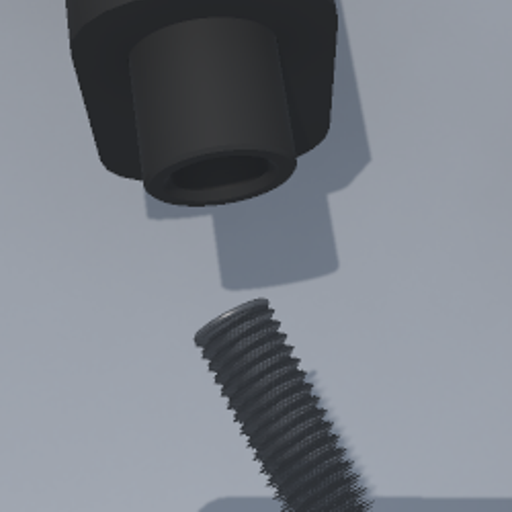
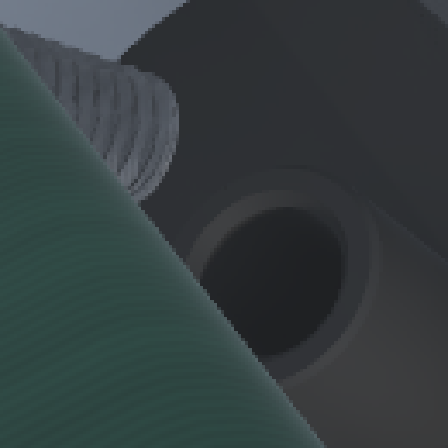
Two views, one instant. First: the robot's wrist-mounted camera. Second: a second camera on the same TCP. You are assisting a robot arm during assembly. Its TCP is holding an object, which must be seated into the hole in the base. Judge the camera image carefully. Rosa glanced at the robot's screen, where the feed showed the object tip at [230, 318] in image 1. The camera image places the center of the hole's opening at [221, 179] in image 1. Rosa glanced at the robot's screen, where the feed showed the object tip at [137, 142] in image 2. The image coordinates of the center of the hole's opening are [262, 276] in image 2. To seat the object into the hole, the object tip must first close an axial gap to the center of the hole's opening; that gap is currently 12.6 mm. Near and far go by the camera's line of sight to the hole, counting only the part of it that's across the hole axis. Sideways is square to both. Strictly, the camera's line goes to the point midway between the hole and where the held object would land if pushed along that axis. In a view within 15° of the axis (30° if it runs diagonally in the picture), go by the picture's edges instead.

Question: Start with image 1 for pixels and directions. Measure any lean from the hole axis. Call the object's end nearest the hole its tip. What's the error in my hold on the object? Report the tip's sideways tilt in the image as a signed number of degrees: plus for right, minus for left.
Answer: -19°
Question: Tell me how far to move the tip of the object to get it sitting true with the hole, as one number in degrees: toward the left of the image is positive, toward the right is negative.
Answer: -19°
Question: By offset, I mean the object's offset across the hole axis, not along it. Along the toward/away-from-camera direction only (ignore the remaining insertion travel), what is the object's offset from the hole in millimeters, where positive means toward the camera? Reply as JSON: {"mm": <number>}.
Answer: {"mm": -3}
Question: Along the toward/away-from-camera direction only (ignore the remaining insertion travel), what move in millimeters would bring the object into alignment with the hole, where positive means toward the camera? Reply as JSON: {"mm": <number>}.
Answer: {"mm": 3}
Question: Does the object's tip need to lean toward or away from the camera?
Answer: It needs to lean away from the camera.
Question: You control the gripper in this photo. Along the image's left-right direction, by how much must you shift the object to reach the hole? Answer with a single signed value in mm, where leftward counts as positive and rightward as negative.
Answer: -1 mm
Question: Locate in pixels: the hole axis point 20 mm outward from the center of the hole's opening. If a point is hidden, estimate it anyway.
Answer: [251, 389]
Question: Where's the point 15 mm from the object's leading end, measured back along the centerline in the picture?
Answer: [306, 466]
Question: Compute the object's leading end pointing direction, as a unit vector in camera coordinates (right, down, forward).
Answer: [-0.48, -0.82, 0.30]
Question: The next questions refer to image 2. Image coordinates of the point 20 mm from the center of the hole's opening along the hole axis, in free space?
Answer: [61, 130]
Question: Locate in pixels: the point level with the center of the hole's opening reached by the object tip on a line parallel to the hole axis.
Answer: [258, 233]
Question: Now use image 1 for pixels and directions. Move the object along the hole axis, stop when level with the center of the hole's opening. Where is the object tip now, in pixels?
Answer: [212, 190]
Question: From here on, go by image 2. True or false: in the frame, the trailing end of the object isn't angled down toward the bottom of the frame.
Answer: False
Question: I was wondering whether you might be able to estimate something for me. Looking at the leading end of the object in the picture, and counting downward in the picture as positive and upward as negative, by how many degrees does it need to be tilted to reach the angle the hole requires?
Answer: +16°
